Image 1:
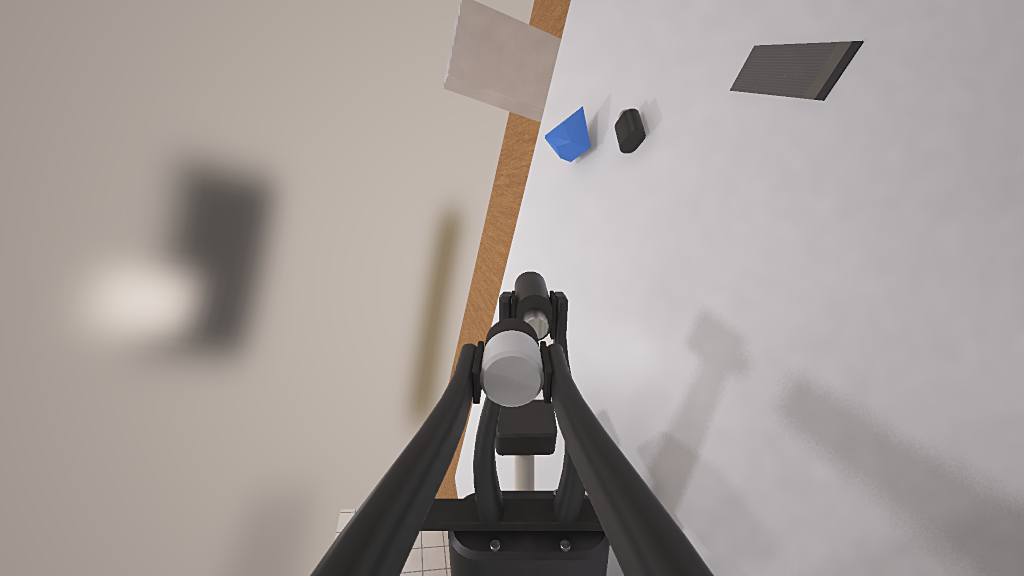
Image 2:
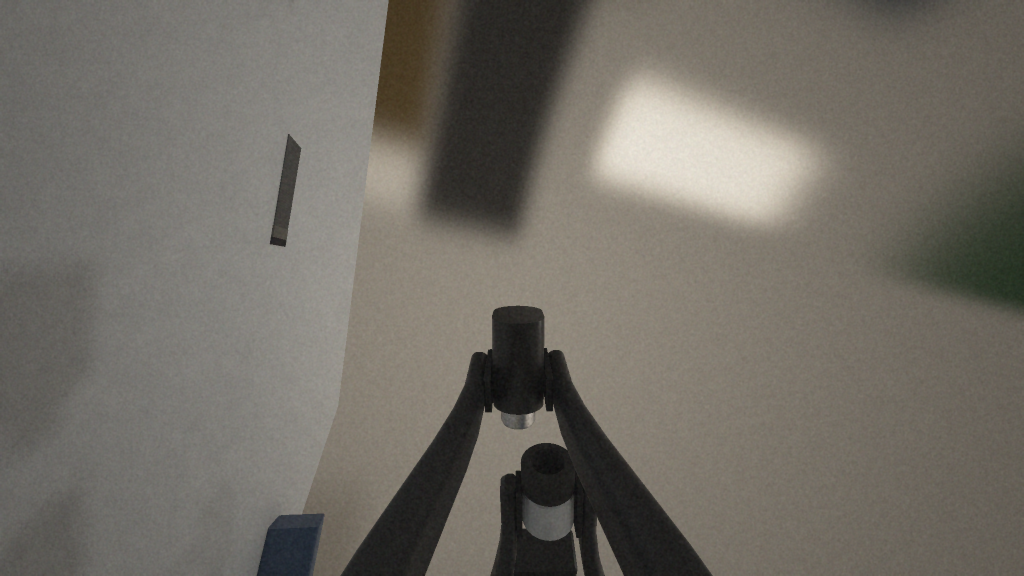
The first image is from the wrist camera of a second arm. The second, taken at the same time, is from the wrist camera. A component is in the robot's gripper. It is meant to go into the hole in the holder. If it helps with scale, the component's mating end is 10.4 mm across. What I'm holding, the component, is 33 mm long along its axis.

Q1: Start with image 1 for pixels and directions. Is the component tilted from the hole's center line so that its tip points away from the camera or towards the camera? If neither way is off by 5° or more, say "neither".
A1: Away
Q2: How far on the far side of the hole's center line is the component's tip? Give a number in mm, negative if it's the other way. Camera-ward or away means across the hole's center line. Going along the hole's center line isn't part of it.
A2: 4.2
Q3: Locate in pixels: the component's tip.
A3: (535, 329)
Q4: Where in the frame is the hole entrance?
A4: (511, 341)
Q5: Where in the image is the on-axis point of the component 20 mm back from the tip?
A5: (531, 305)
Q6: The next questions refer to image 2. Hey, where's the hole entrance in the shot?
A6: (547, 461)
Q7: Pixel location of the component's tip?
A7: (518, 420)
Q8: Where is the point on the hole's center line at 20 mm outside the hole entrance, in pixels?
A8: (547, 407)
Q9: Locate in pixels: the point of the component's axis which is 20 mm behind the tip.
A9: (518, 357)
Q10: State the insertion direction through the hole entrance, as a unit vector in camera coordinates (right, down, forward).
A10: [0.03, 0.96, 0.28]
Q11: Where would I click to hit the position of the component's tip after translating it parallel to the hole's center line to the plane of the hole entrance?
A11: (519, 469)
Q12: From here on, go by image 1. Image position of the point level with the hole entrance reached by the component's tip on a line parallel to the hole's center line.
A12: (539, 351)
